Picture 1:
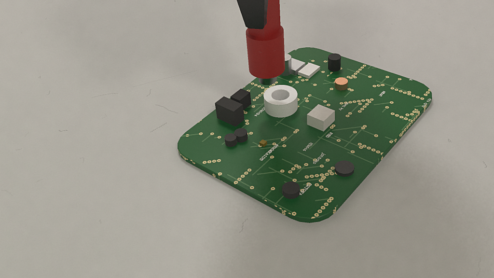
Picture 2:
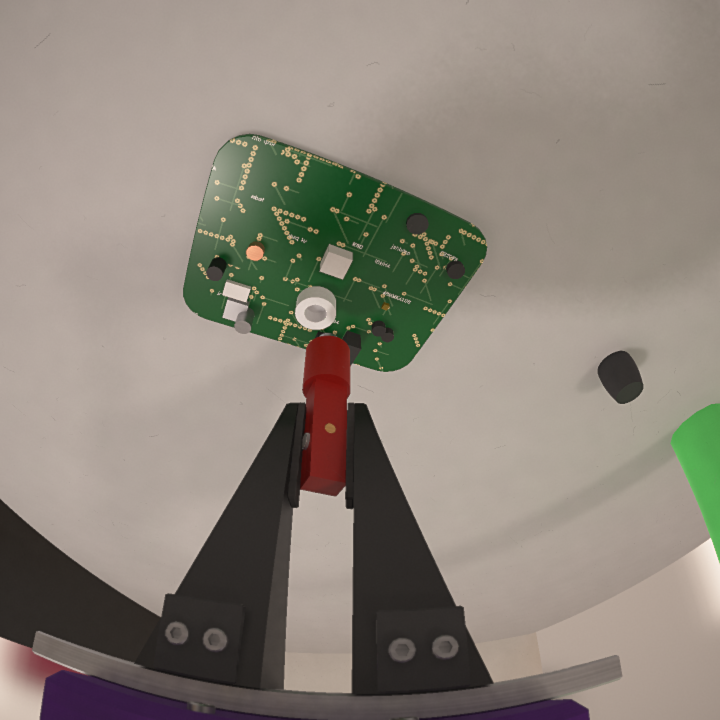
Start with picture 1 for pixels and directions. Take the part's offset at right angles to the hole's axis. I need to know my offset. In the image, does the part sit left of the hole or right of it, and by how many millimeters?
Left of it, 5.1 mm
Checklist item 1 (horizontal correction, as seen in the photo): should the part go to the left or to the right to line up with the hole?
Right
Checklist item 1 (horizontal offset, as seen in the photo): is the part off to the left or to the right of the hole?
Left
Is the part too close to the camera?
Yes.
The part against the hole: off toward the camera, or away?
toward the camera
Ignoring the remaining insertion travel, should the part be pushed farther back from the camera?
Yes.
